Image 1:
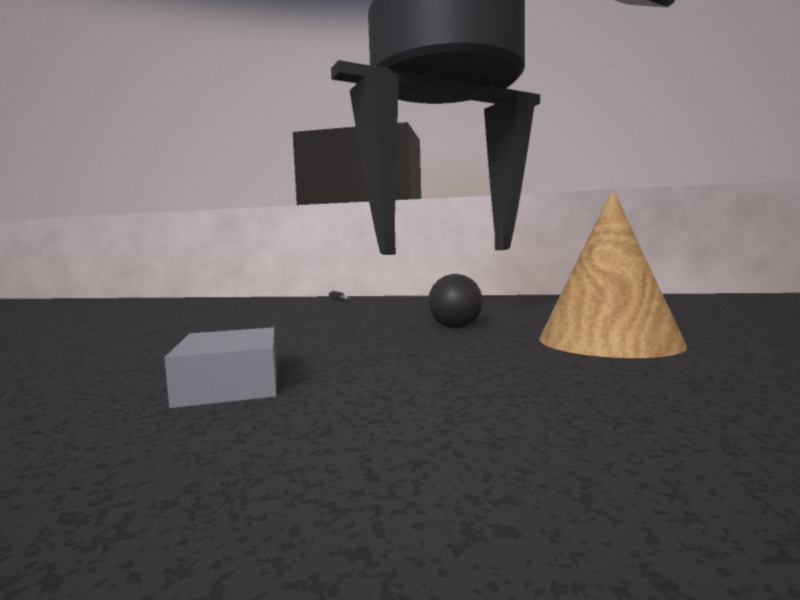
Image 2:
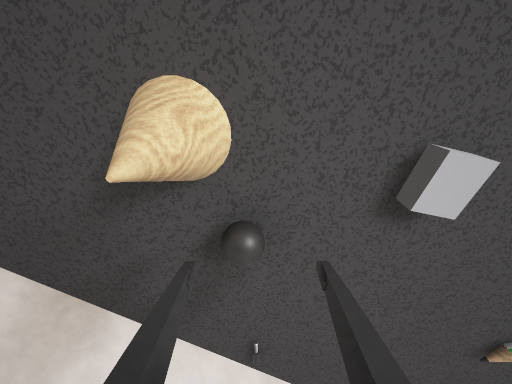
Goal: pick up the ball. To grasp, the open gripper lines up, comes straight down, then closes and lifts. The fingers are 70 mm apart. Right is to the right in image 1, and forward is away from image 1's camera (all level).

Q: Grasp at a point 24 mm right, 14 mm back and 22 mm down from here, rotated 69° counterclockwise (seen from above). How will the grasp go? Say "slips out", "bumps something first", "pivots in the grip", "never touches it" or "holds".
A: bumps something first
